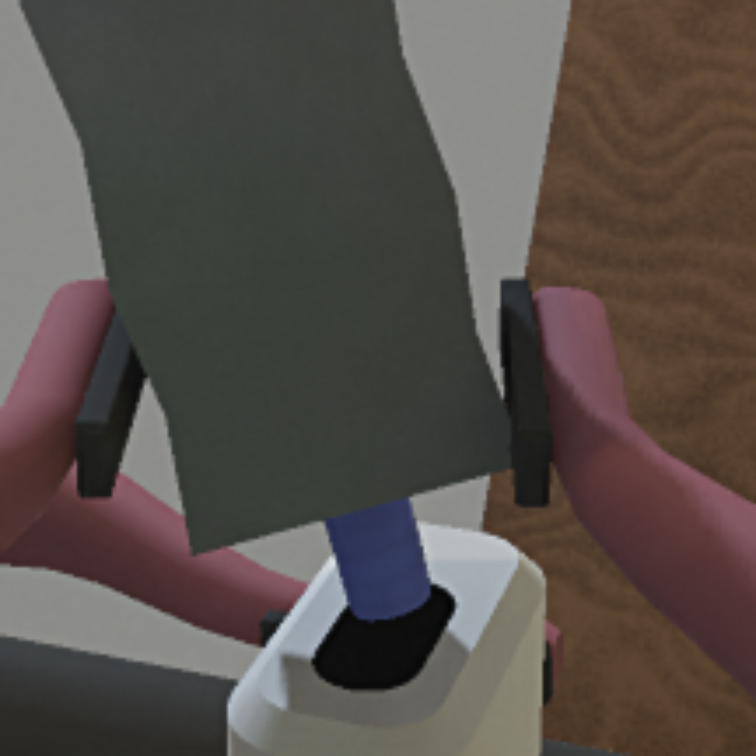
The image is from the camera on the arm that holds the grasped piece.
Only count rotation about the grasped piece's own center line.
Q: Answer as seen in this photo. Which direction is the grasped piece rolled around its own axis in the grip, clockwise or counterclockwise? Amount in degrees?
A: 4° counterclockwise
